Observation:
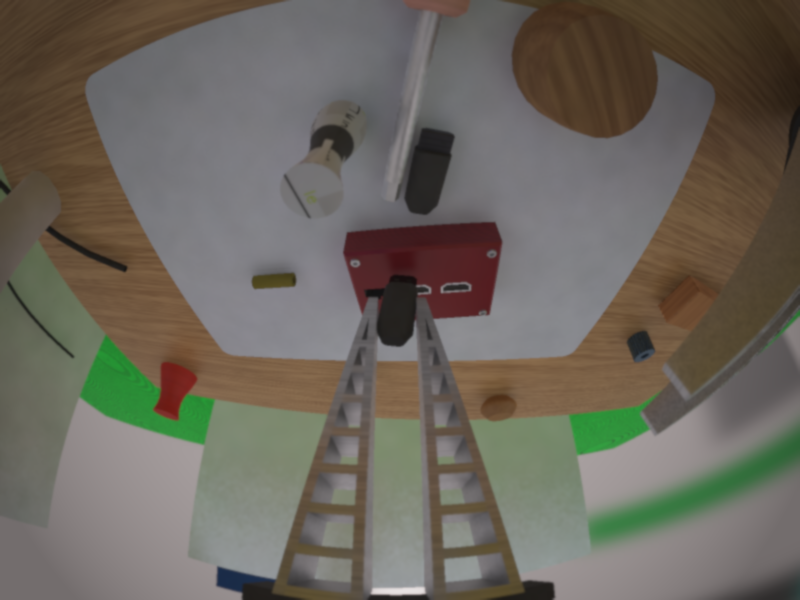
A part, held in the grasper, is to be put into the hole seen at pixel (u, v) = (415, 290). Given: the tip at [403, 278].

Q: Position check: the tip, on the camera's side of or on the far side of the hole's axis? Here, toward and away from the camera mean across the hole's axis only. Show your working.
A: Tip at [403, 278], hole at [415, 290]
Gap along the axis ≈ 3.6 mm
Pushed straight in, it lands at [403, 273]
Its miss has a component of 17.2 px towards the camera
Scale that way ≈ 1.28 px/mm
Offset = 17.2 / 1.28 = 13.4 mm
Answer: camera's side

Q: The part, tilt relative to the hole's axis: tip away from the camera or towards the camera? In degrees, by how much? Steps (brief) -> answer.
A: If it were straight, the part would be seen about 46° from end-on
It's seen about 40° from end-on
Its rear end leans 46 - 40 = 6° towards the camera, so its tip points away from the camera
Answer: away, 6°

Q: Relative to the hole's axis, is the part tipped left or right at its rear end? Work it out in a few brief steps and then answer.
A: Tip at [403, 278]
30 mm back along its center line: [396, 321]
If it were straight, that would be at [404, 326]
The difference has a component of 7.7 px left
At about 2.23 px/mm, that's 7.7 / 2.23 = 3.5 mm
Its rear end leans asin(3.5 / 30) = 7° that way, so its tip points right
Answer: left

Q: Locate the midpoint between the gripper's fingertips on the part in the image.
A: [397, 304]

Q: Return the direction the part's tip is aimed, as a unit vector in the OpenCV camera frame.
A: [0.12, -0.69, 0.72]

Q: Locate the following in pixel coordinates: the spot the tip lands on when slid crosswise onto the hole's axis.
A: [415, 295]
